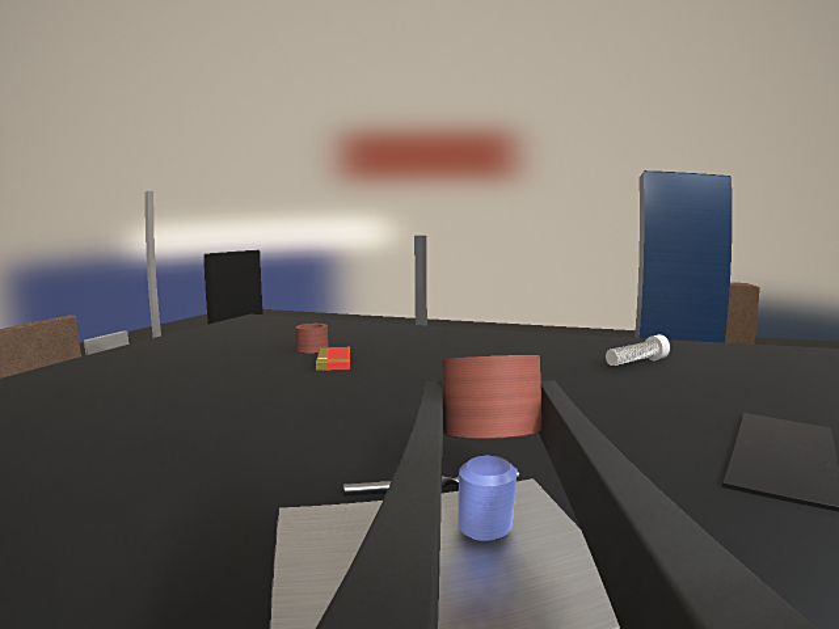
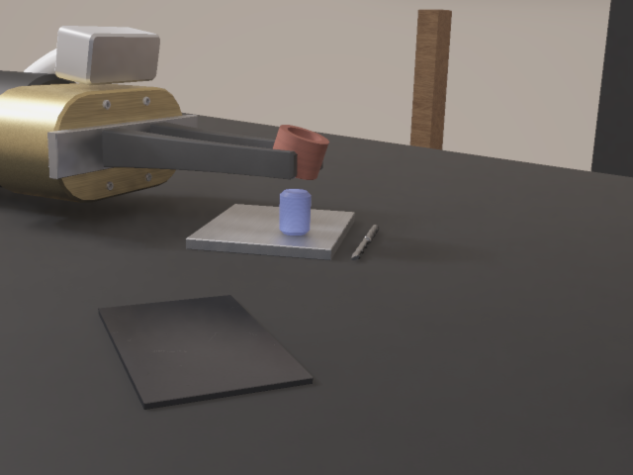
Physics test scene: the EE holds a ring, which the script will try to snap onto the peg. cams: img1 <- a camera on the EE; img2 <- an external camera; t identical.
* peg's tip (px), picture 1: (488, 465)
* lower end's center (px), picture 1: (492, 431)
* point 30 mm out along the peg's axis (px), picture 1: (492, 359)
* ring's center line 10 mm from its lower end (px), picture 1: (491, 393)
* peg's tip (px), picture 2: (295, 191)
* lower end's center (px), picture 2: (292, 169)
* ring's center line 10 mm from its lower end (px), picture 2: (298, 151)
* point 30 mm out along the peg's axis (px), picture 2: (297, 132)
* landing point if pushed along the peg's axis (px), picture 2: (292, 191)
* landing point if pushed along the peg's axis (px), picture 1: (490, 468)
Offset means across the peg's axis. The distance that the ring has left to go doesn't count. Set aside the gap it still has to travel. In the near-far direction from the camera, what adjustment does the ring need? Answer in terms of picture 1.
Move it farther from the camera.
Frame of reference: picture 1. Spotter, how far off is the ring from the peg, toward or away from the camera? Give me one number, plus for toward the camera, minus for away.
+1.5 mm
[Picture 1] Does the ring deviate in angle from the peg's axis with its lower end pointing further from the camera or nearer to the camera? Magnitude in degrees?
16.9° nearer
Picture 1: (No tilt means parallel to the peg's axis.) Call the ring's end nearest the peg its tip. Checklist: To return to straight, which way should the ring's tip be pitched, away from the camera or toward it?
The tip should be pitched 16.9° away from the camera.
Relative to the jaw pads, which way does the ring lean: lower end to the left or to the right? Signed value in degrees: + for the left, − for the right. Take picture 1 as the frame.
-2.0
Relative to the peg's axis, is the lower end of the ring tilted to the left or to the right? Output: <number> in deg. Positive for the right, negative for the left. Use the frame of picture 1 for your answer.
3.9
